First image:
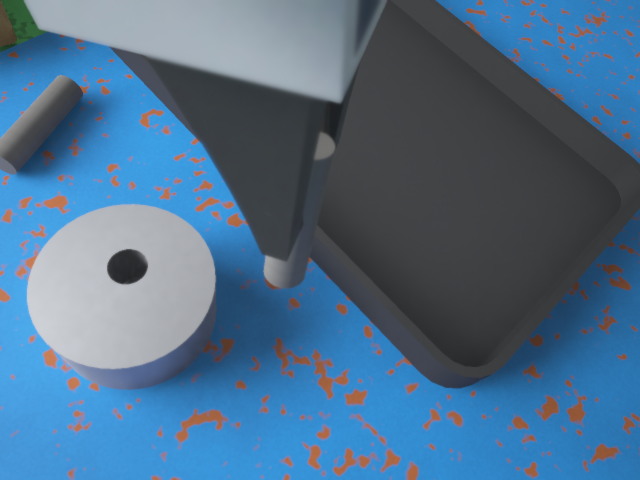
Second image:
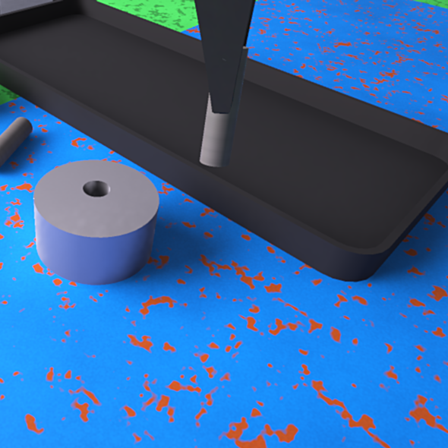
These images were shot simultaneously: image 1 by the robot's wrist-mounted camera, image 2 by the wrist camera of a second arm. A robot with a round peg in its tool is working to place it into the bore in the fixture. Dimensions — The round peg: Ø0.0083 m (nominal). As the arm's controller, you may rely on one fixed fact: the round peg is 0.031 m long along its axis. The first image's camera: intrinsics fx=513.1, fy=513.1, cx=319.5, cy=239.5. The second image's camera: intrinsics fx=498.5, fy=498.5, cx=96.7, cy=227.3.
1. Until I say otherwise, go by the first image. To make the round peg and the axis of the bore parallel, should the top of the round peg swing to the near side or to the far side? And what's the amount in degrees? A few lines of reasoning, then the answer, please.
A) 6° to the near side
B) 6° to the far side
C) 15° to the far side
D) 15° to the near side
Tip at [284, 271]
10 mm back along its center line: [291, 237]
If it were straight, that would be at [290, 249]
The difference has a component of 12.9 px to the far side
At about 4.89 px/mm, that's 12.9 / 4.89 = 2.6 mm
Its top leans asin(2.6 / 10) = 15° that way, so its tip points to the near side
Answer: D
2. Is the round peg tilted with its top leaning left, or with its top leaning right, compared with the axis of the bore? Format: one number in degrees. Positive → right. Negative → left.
+3
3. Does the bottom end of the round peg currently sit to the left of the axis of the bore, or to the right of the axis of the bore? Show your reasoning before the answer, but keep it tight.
Tip at [284, 271], bore at [127, 266]
Gap along the axis ≈ 14.6 mm
Pushed straight in, it lands at [277, 298]
Its miss has a component of 147.0 px right
Scale that way ≈ 4.64 px/mm
Offset = 147.0 / 4.64 = 31.7 mm
Answer: right
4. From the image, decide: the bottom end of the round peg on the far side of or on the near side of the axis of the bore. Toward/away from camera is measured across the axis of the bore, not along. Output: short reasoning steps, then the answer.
The first image: tip at [284, 271], bore at [127, 266]
The second image: tip at [214, 162], bore at [96, 188]
Let g be the gap along the axis, d the offset away from the first image's camera, and s the offset to the right in the first image
s ≈ 31.6 mm
In the first image it looks -11.4 mm out along the axis: 0.45 g + 0.85 d - 0.26 s = -11.4
In the second image it looks 9.2 mm out along the axis: 0.8 g + 0.59 d + 0.13 s = 9.2
Solving: g = 15.0 mm, d = -11.7 mm
Answer: near side
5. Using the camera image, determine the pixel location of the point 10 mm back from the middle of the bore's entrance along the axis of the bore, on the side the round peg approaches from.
[119, 245]
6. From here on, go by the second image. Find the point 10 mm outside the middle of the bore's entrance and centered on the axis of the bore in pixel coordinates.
[97, 161]
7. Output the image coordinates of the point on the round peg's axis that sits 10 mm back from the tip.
[219, 127]
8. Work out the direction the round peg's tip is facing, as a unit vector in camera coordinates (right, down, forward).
[-0.05, 0.90, 0.44]
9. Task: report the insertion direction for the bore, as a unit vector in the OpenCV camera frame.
[-0.04, 0.75, 0.66]
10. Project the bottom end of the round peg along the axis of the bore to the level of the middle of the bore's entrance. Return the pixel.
[205, 201]
